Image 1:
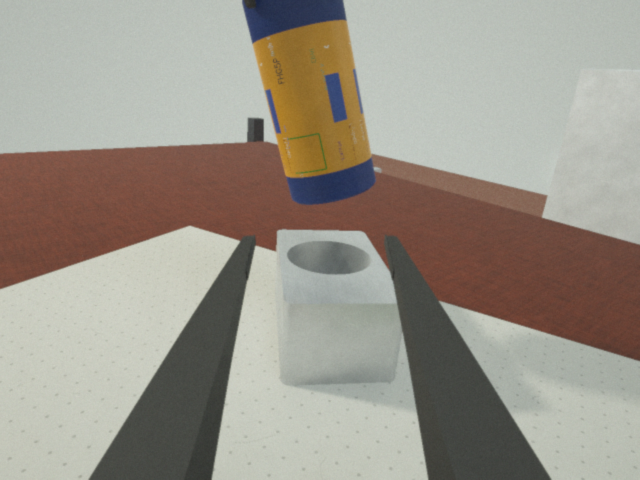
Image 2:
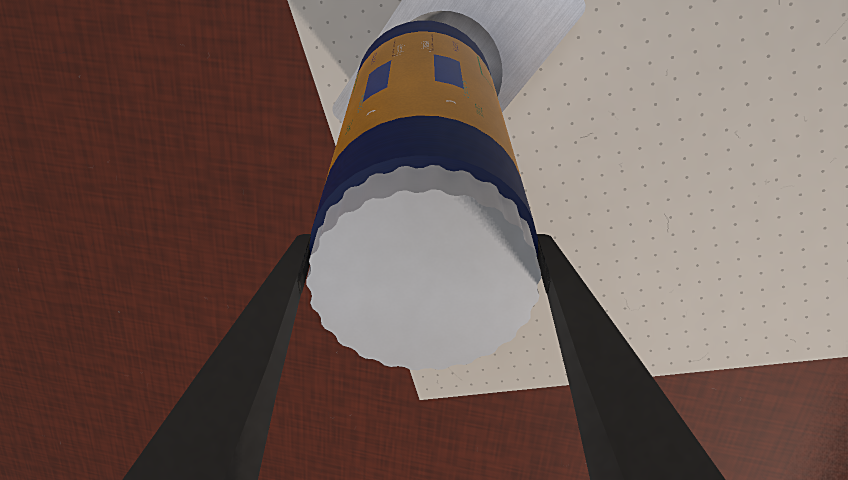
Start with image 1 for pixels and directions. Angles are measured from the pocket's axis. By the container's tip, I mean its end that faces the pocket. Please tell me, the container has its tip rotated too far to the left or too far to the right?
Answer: Too far to the right.
